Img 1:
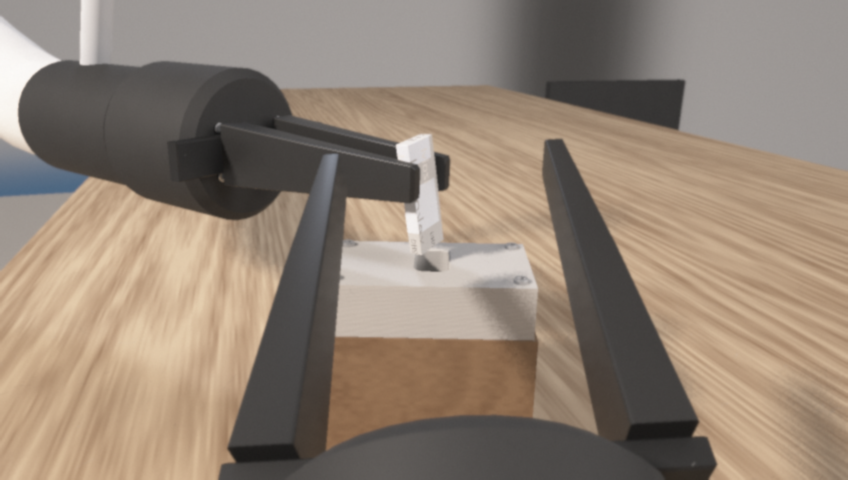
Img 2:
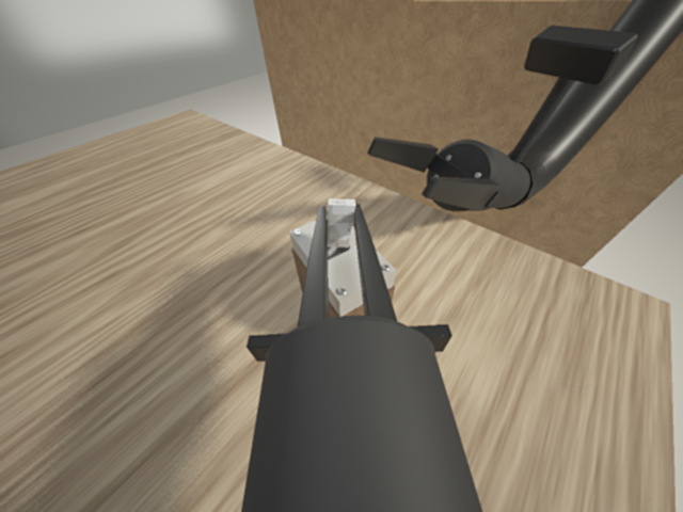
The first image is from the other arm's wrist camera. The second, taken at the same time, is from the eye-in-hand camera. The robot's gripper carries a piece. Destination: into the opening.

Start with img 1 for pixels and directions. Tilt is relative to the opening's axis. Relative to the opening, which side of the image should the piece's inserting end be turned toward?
Left
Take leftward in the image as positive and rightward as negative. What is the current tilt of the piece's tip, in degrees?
-7°
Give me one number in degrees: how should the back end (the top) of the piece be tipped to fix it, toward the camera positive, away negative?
-2°
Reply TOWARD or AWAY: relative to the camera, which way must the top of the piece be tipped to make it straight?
AWAY
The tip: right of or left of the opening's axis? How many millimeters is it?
Left, 2.2 mm
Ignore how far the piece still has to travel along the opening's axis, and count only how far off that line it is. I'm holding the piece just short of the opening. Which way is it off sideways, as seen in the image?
Left.
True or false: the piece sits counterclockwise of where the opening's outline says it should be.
False.
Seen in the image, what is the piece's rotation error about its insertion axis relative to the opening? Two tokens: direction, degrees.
clockwise 30
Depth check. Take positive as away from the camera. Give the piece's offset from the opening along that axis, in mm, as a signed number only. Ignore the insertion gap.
-2.2
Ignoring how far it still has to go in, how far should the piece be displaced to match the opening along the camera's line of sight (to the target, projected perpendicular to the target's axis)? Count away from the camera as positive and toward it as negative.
+2.2 mm
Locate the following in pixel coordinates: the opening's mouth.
[432, 259]
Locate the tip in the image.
[427, 246]
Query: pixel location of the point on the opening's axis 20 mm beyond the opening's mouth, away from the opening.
[433, 212]
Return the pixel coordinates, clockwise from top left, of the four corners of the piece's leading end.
[410, 253], [432, 238], [443, 239], [421, 255]
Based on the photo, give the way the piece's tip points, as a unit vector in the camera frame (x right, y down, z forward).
[0.11, 0.92, 0.37]
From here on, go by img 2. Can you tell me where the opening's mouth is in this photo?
[333, 249]
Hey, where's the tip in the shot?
[337, 244]
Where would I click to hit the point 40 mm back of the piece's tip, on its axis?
[341, 205]
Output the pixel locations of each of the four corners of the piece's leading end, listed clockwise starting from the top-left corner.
[326, 241], [348, 241], [348, 247], [326, 247]
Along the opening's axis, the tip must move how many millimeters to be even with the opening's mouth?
6.5 mm
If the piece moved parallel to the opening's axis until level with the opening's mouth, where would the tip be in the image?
[337, 250]
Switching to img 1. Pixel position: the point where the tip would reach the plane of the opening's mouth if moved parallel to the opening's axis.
[427, 261]
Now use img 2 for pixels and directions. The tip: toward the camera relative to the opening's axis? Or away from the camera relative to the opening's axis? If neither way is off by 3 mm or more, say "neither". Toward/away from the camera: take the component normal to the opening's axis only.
neither
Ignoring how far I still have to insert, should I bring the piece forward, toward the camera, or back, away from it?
I should bring it back.
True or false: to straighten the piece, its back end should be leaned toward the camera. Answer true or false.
false
